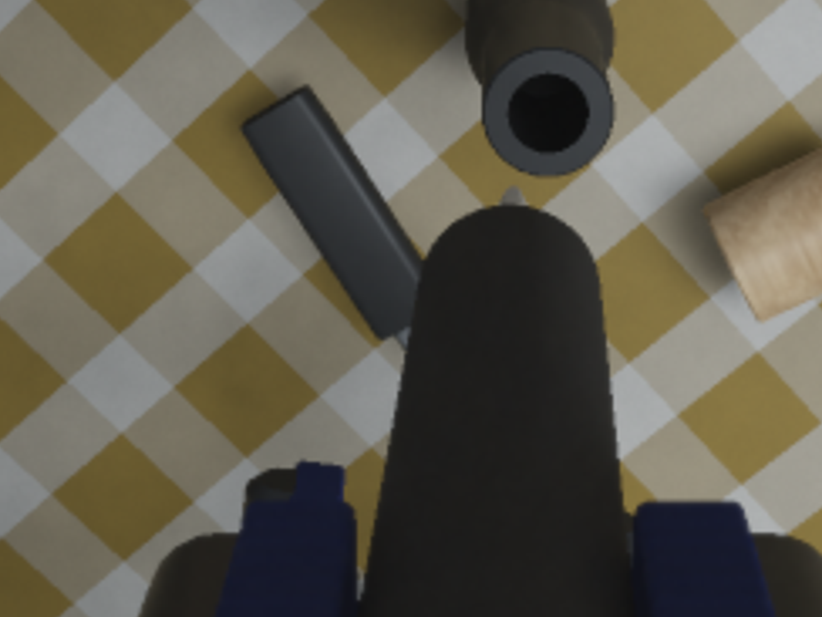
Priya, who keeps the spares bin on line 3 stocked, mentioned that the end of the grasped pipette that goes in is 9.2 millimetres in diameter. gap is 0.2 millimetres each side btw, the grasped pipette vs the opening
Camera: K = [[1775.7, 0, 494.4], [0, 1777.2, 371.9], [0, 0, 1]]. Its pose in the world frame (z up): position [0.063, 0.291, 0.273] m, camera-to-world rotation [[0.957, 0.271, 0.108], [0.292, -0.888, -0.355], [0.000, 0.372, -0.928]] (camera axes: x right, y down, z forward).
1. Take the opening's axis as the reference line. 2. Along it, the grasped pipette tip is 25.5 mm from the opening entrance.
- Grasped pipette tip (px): [513, 194]
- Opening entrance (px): [548, 113]
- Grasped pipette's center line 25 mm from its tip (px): [510, 270]
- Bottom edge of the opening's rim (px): [547, 153]
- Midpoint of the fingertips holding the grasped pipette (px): [494, 591]
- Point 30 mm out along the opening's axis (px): [556, 182]
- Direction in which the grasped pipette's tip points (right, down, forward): [0.02, -0.37, 0.93]
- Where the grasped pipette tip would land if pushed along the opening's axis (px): [511, 134]
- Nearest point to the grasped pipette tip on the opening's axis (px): [555, 171]
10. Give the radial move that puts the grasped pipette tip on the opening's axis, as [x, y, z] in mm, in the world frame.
[3.4, 3.7, 0.0]
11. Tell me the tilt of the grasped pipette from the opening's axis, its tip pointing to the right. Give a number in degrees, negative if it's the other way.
1
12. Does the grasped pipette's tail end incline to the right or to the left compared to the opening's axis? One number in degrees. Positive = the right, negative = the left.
-1
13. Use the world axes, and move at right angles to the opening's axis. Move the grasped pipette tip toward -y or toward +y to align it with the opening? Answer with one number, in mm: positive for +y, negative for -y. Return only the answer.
3.7
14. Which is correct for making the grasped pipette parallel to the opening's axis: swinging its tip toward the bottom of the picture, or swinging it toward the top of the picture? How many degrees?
0°
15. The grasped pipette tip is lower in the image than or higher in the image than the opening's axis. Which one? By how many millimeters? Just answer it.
Lower, 2.6 mm
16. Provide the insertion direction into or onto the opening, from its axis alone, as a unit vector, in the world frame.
[0.00, 0.00, -1.00]
